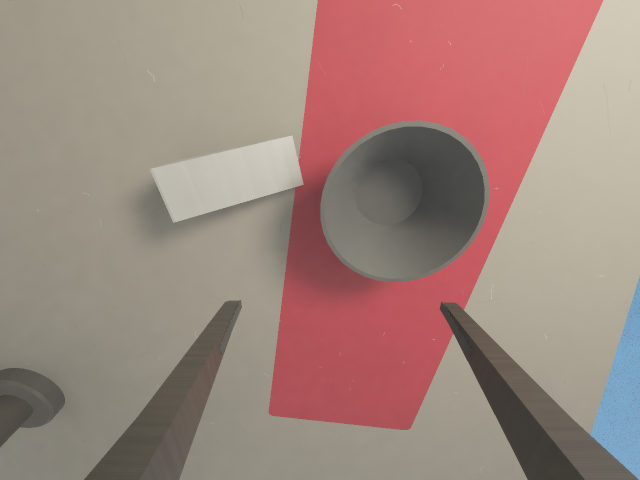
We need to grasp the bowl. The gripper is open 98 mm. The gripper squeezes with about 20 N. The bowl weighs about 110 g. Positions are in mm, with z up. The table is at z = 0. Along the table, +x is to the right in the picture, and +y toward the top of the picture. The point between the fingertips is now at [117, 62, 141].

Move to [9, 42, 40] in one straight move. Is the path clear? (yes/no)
yes
